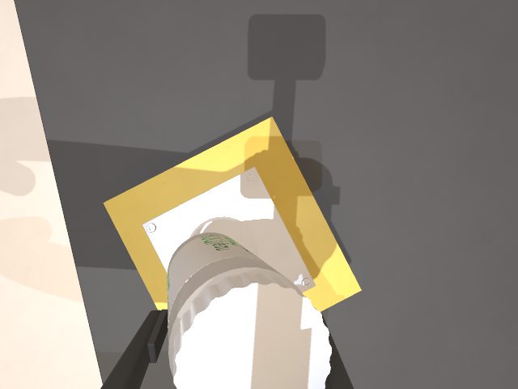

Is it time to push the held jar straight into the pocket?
Not yet. Tilt the held jar's tail end 14.8° left, pivoting on its leading end. Move the held jar 4 mm right and 3 mm up in the image. Then slide it straight in.
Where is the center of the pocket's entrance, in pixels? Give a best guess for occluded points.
(222, 253)
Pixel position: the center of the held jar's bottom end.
(208, 272)
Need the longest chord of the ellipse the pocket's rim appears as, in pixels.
69 px
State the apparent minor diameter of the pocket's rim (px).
69 px
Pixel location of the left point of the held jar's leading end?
(170, 274)
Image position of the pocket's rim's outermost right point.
(257, 253)
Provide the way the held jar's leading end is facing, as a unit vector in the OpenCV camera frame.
[-0.27, -0.01, 0.96]
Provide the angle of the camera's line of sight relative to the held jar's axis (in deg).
15.1°
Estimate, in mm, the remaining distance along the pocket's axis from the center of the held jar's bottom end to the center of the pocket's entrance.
Unclear when looking along the axis: probably 39 to 65 mm. A look from the side would settle it.
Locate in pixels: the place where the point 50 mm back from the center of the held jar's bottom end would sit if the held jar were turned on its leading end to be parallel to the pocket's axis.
(193, 297)
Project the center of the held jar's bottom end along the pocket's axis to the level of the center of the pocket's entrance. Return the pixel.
(217, 258)
